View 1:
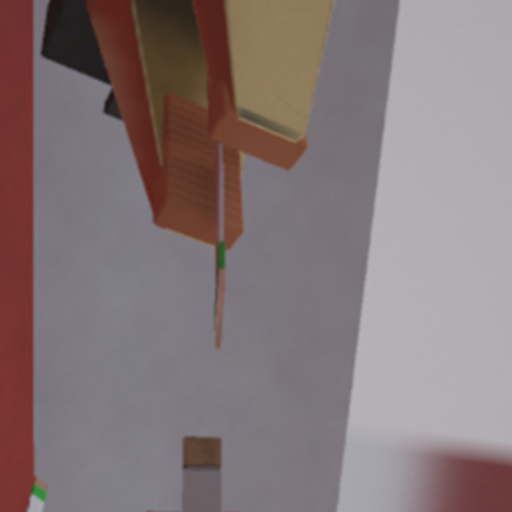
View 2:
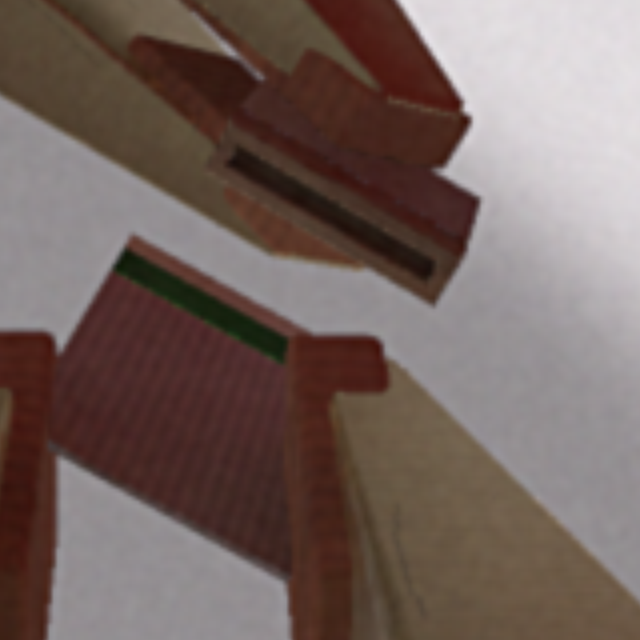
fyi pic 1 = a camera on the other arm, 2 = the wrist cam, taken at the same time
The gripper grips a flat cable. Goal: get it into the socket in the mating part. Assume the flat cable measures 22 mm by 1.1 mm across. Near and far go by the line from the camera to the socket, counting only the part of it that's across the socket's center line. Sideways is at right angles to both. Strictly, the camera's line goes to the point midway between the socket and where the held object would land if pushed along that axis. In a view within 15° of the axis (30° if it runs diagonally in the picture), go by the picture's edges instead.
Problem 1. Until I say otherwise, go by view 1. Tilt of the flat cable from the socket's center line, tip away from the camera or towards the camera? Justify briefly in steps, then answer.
Tip at [219, 320]
30 mm back along its center line: [219, 189]
If it were straight, that would be at [219, 185]
The difference has a component of 4.7 px away from the camera
At about 2.98 px/mm, that's 4.7 / 2.98 = 1.6 mm
Its rear end leans asin(1.6 / 30) = 3° that way, so its tip points towards the camera
Final answer: Towards
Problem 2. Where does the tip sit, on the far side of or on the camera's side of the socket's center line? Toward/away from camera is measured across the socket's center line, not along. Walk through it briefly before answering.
View 1: tip at [219, 320], socket at [202, 462]
View 2: tip at [236, 297], socket at [331, 213]
Let g be the gap along the axis, d the offset away from view 1's camera, and s the offset to the right in view 1
s ≈ 3.1 mm
In view 1 it looks 26.4 mm out along the axis: 0.95 g - 0.33 d = 26.4
In view 2 it looks -4.1 mm across the axis (right is positive): 1.0 d - 0.06 s = -4.1
Solving: g = 26.4 mm, d = -3.9 mm
Final answer: Camera's side
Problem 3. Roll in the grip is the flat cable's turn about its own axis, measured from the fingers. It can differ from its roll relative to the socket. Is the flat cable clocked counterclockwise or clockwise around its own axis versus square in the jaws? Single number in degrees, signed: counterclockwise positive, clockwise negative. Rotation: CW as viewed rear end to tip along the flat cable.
-27
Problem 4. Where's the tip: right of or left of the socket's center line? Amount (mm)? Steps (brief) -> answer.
Tip at [219, 320], socket at [202, 462]
Gap along the axis ≈ 26.5 mm
Pushed straight in, it lands at [219, 455]
Its miss has a component of 17.6 px right
Scale that way ≈ 5.65 px/mm
Offset = 17.6 / 5.65 = 3.1 mm
Final answer: Right, 3.1 mm
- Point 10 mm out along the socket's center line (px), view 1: [202, 410]
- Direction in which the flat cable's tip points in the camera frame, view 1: [-0.01, 0.90, -0.43]
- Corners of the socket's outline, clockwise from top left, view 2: [237, 145], [438, 263], [426, 283], [226, 164]
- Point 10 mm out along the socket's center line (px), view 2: [317, 241]
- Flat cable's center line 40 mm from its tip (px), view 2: [163, 474]
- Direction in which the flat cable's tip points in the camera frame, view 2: [0.19, -0.23, 0.95]
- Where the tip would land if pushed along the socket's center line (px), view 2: [283, 218]
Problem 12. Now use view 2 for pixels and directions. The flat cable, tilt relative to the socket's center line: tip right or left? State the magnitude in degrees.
Left, 3°
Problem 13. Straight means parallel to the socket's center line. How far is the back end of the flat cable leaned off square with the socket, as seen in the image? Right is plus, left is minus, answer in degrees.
3°
